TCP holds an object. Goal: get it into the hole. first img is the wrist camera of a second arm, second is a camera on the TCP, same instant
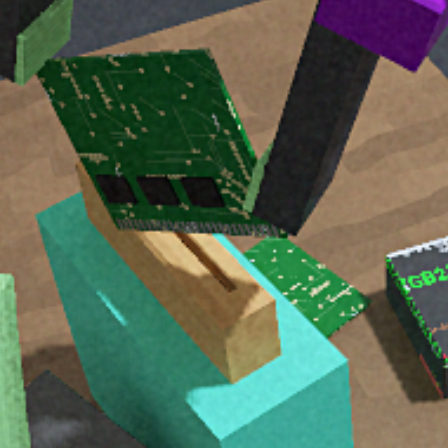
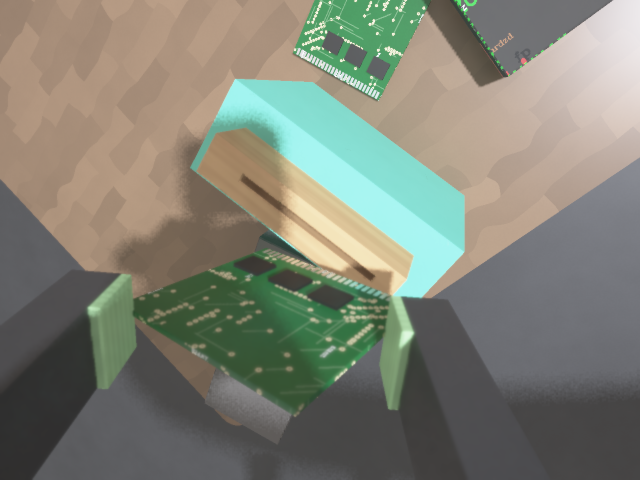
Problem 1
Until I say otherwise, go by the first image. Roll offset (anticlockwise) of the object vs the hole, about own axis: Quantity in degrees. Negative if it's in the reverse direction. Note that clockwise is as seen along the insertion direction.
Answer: 29
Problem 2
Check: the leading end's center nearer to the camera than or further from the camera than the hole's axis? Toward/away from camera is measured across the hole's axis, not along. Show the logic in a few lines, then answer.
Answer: The first image: leading end at (199, 232), hole at (176, 229)
The second image: leading end at (333, 275), hole at (306, 228)
Let g be the gap along the axis, d the offset away from the first image's camera, and s the offset to the right in the first image
s ≈ 5.7 mm
In the first image it looks -1.8 mm out along the axis: 0.72 g + 0.69 d - 0.01 s = -1.8
In the second image it looks 16.3 mm across the axis (down is positive): -0.98 d + 0.22 s = 16.3
Solving: g = 12.3 mm, d = -15.4 mm
=> Nearer
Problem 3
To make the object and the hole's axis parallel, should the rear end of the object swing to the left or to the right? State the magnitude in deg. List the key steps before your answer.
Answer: Leading end at (199, 232)
50 mm back along its center line: (119, 67)
If it were straight, that would be at (174, 73)
The difference has a component of 53.8 px to the left
At about 4.36 px/mm, that's 53.8 / 4.36 = 12.3 mm
Its rear end leans asin(12.3 / 50) = 14° that way, so its leading end points to the right
=> Right, 14 deg
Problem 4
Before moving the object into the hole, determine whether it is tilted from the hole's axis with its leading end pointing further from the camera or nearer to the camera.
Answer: Nearer
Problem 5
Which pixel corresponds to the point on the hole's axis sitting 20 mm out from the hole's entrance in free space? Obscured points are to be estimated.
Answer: (166, 173)
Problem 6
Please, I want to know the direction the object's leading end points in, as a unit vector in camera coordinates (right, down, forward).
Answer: [0.25, 0.78, 0.58]
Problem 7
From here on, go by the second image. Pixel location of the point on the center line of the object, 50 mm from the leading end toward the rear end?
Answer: (206, 345)
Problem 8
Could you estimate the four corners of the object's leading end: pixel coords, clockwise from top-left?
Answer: (268, 248), (413, 303), (412, 308), (268, 252)
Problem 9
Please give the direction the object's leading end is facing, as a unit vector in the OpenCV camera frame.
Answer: [0.58, -0.24, 0.78]
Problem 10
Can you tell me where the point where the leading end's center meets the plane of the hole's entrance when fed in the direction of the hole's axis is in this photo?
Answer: (343, 260)
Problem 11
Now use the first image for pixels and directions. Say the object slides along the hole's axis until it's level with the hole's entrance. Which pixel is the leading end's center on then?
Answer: (205, 265)
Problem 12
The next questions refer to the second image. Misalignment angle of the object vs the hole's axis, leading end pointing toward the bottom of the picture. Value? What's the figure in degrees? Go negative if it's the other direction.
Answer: 2
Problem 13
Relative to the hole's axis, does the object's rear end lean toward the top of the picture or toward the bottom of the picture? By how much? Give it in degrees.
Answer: Up, 2 deg
